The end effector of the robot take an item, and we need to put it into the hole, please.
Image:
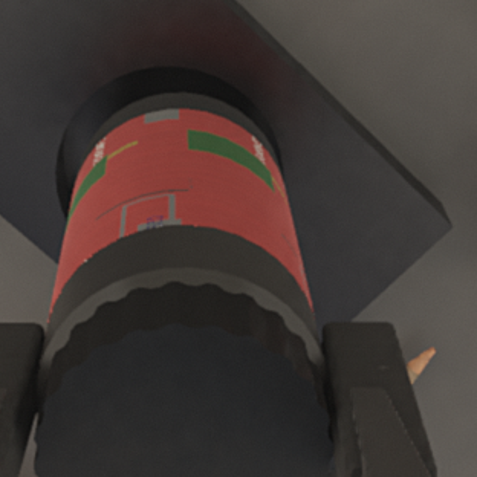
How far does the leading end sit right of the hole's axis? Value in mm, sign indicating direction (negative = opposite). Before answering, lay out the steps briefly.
Leading end at (179, 190), hole at (169, 180)
Gap along the axis ≈ 9.4 mm
Pushed straight in, it lands at (181, 175)
Its miss has a component of 10.7 px right
Scale that way ≈ 5.2 px/mm
Offset = 10.7 / 5.2 = 2.1 mm
Final answer: 2.1

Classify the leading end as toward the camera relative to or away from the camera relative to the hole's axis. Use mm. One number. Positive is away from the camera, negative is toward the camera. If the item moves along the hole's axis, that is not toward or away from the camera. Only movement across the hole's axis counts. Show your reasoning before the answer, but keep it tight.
Leading end at (179, 190), hole at (169, 180)
Gap along the axis ≈ 9.4 mm
Pushed straight in, it lands at (181, 175)
Its miss has a component of 5.9 px toward the camera
Scale that way ≈ 5.0 px/mm
Offset = 5.9 / 5.0 = 1.2 mm
Final answer: -1.2

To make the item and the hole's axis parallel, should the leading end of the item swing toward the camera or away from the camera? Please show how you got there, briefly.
Leading end at (179, 190)
50 mm back along its center line: (181, 302)
If it were straight, that would be at (169, 291)
The difference has a component of 9.3 px away from the camera
At about 6.12 px/mm, that's 9.3 / 6.12 = 1.5 mm
Its tail end leans asin(1.5 / 50) = 2° that way, so its leading end points toward the camera
Final answer: Away

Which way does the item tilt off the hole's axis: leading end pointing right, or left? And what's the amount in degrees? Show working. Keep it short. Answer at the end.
Leading end at (179, 190)
50 mm back along its center line: (181, 302)
If it were straight, that would be at (169, 291)
The difference has a component of 13.0 px right
At about 6.62 px/mm, that's 13.0 / 6.62 = 2.0 mm
Its tail end leans asin(2.0 / 50) = 2° that way, so its leading end points left
Final answer: Left, 2°
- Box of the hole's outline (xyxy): [55, 66, 282, 285]
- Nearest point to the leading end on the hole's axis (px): (167, 195)
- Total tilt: 3°
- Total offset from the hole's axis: 2.4 mm
